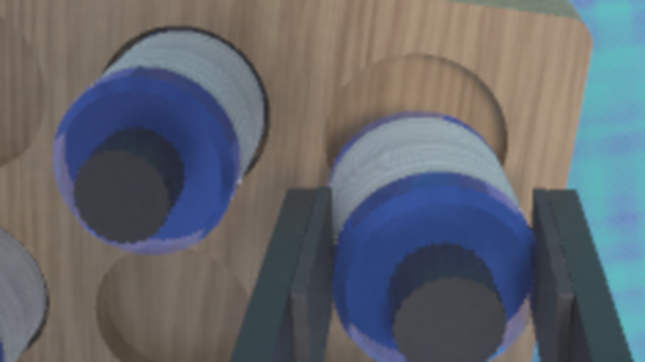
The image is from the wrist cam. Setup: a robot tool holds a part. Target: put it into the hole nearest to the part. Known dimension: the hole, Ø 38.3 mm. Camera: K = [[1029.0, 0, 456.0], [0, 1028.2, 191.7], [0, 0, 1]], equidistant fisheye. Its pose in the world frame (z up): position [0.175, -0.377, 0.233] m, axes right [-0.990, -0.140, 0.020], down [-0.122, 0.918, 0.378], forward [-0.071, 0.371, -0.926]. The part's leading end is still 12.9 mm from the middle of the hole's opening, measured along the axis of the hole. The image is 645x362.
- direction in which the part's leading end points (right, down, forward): [-0.14, -0.38, 0.92]

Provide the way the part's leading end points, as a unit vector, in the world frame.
[0.11, 0.01, -0.99]

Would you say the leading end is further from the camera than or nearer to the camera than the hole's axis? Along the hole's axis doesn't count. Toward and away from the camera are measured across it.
further

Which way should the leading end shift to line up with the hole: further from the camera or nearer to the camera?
nearer
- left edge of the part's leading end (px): (337,190)

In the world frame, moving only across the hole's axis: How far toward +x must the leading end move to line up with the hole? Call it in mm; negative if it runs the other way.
1
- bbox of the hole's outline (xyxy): [324, 53, 507, 226]
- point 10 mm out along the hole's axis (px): (415,159)

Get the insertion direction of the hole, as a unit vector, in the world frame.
[0.00, 0.00, -1.00]
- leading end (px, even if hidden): (414,190)

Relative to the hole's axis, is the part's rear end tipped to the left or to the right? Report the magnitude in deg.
right, 6.6°

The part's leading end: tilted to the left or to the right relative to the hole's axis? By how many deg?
left, 6.6°
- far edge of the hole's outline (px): (412,226)

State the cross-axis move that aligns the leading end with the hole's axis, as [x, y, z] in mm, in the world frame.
[0.6, -5.5, 0.0]
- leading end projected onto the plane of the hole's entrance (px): (415,167)
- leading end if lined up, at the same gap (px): (414,164)
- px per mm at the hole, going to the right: 4.8
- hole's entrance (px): (416,142)
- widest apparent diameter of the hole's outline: 183 px
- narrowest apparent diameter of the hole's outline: 171 px
